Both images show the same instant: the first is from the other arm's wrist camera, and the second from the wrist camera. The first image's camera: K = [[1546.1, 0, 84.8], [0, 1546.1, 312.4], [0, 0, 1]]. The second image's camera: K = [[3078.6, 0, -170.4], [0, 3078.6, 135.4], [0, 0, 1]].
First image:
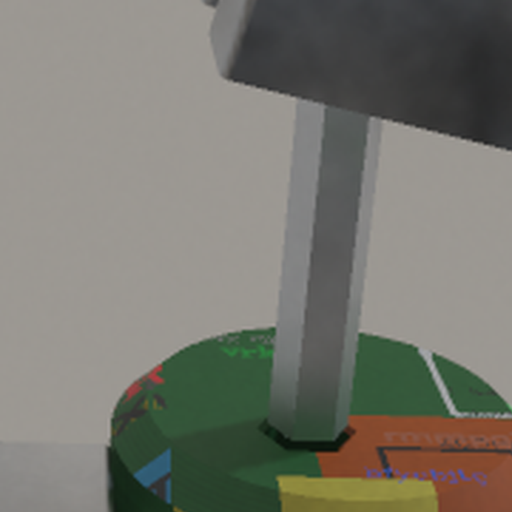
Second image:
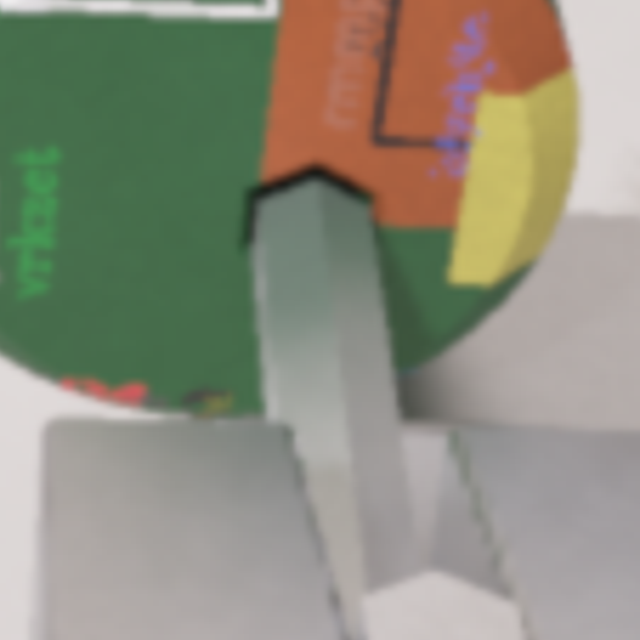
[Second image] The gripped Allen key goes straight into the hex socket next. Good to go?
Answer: Yes. It's lined up and straight, so slide it straight in.
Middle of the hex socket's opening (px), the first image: [307, 429]
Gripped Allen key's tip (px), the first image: [307, 427]
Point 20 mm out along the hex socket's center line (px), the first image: [335, 158]
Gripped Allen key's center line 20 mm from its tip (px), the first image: [335, 156]
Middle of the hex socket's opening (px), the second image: [310, 224]
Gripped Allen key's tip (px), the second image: [309, 226]
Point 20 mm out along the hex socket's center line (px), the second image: [345, 528]
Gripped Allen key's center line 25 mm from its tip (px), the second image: [354, 620]
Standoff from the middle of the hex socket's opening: 0.2 mm
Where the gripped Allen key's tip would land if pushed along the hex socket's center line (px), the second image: [309, 224]
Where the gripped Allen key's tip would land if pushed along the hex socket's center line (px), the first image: [307, 429]
